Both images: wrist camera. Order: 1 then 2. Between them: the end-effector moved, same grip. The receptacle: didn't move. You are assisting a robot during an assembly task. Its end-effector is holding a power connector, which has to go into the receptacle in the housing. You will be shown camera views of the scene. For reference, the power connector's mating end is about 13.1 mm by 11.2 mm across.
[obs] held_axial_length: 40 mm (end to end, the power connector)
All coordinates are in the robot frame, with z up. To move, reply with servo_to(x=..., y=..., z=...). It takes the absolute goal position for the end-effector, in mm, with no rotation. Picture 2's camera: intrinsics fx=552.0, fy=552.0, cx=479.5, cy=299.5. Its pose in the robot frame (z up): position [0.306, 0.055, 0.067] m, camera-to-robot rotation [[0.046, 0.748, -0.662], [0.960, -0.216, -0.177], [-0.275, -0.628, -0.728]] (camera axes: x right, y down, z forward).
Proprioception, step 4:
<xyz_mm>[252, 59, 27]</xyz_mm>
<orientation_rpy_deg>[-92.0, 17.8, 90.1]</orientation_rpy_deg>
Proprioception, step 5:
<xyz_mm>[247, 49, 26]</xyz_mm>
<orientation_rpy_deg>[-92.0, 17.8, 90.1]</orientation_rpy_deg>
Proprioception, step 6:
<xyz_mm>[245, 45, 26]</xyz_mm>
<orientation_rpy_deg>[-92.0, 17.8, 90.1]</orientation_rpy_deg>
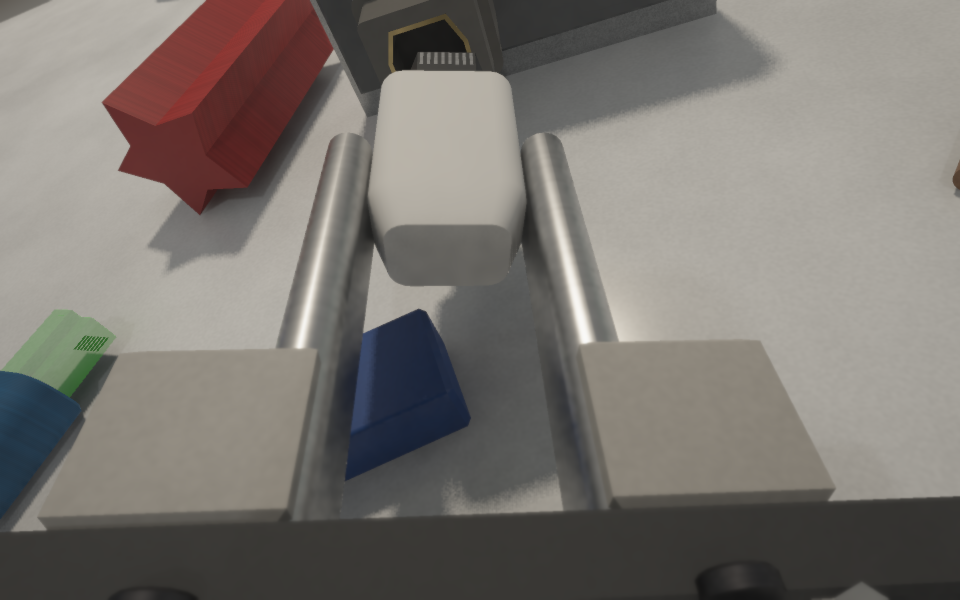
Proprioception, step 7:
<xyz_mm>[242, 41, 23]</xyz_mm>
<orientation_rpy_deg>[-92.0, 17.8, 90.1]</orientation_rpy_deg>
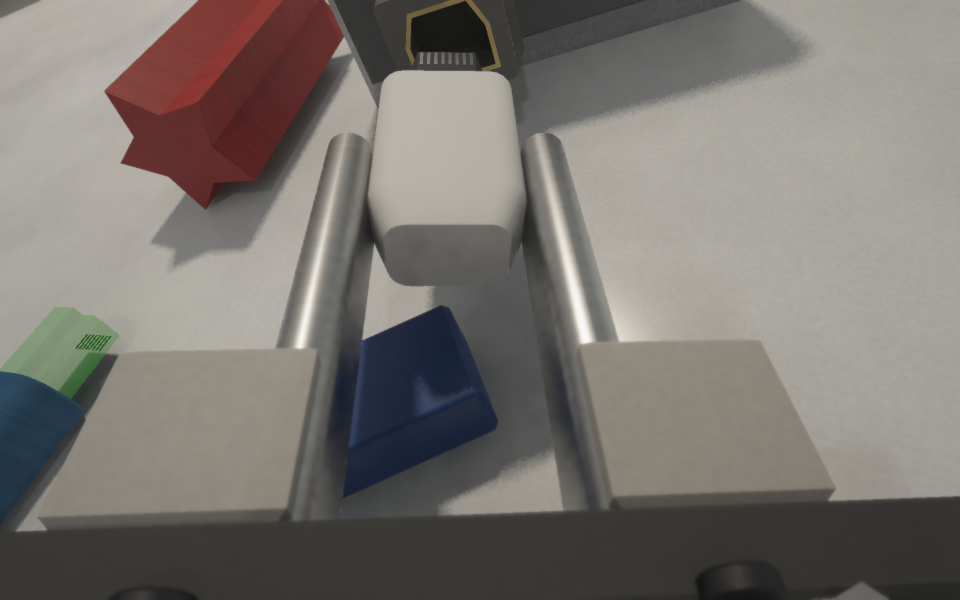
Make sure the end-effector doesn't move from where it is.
servo_to(x=242, y=41, z=23)
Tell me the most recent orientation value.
[-92.0, 17.8, 90.1]
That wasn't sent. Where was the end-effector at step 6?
[245, 45, 26]
